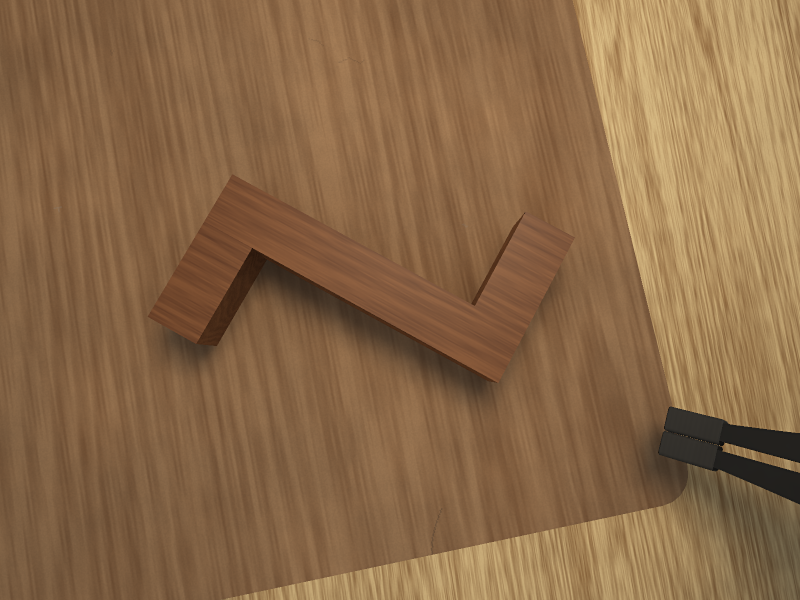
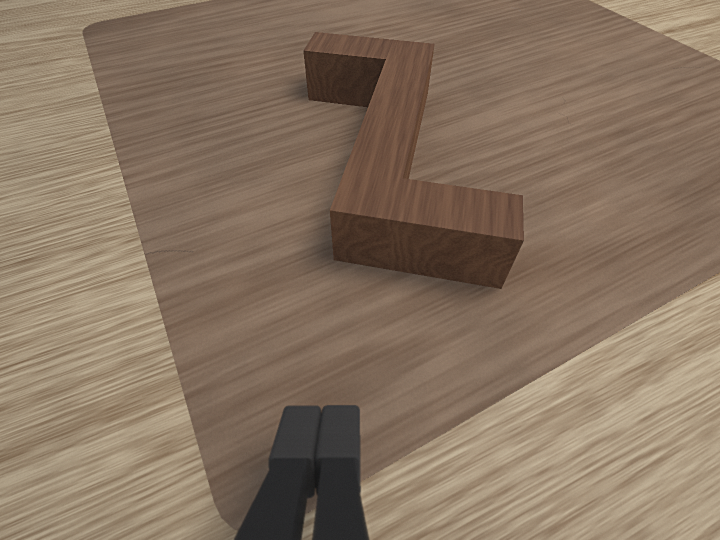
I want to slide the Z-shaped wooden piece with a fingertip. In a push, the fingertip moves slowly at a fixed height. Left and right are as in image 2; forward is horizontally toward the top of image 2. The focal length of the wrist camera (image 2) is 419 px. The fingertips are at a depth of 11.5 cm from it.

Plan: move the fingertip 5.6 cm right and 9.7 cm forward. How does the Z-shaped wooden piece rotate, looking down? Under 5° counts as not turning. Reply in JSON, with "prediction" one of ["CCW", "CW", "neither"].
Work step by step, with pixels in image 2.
The push goes from [322, 423] to [469, 186].
In image 2, it goes mostly up.
The center of mass is at [391, 136]. Projected to the push's height, it's at [392, 124].
The push's line passes right of the center of mass.
Pushing up, right of the center of mass, turns it counterclockwise.
Answer: {"prediction": "CCW"}

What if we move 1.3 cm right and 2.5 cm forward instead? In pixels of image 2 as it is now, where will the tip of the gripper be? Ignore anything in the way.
[368, 341]

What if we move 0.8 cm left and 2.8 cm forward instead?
[302, 332]
